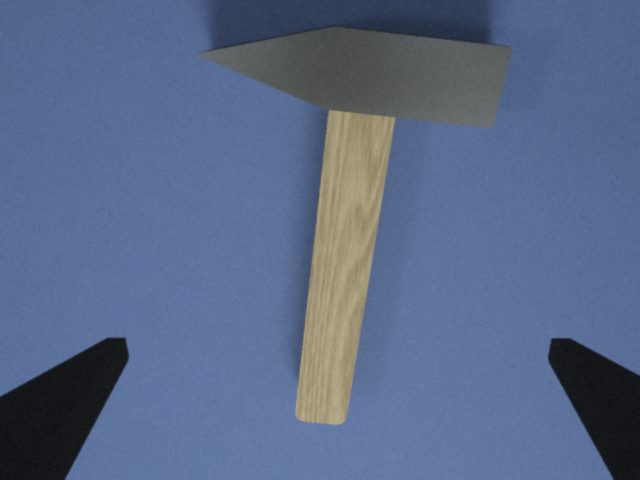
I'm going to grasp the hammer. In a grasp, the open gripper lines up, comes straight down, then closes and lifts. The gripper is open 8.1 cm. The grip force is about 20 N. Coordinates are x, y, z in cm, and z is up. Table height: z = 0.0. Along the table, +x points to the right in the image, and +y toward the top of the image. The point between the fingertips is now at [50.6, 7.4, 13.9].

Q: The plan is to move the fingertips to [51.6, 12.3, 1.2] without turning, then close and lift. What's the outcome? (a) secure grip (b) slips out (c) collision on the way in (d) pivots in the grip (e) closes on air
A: c

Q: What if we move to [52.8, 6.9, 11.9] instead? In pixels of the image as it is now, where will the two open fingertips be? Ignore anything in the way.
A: [252, 314] and [605, 314]

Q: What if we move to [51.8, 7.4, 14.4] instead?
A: [178, 363] and [623, 364]

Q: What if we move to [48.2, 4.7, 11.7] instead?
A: [79, 382] and [396, 383]
